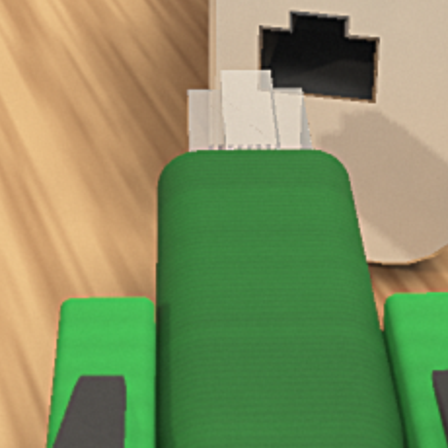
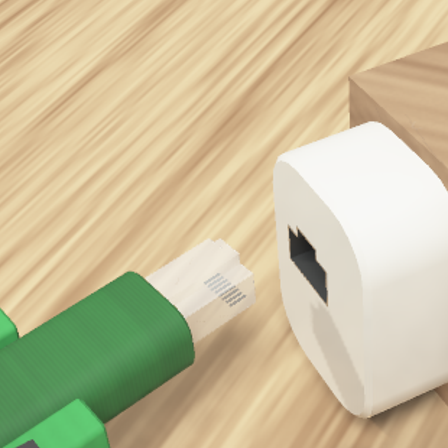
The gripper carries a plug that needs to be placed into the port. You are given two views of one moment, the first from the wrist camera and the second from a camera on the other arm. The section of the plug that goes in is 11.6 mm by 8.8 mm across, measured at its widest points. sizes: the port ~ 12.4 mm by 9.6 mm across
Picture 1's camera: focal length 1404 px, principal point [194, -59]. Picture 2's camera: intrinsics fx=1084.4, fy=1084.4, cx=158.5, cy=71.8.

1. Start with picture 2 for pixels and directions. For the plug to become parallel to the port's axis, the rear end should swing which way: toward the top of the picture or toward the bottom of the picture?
Up

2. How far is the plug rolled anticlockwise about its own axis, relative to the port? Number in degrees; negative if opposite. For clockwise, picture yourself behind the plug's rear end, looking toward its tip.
0

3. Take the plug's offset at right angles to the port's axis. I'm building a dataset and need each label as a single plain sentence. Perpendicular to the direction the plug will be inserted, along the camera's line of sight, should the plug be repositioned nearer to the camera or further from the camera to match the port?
It should be repositioned nearer to the camera.

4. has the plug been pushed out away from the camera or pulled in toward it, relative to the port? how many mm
pushed out away from the camera, 5 mm

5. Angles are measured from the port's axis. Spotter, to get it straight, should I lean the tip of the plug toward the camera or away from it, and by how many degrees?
Toward the camera, 9°
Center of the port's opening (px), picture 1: [317, 64]
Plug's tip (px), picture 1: [244, 115]
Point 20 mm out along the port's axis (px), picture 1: [288, 162]
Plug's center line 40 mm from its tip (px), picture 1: [271, 389]
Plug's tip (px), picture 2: [233, 269]
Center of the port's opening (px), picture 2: [307, 264]
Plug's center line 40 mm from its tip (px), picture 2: [31, 399]
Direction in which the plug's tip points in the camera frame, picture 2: [0.80, -0.42, 0.43]
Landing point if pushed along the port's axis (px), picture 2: [290, 246]
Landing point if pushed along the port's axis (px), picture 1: [263, 65]
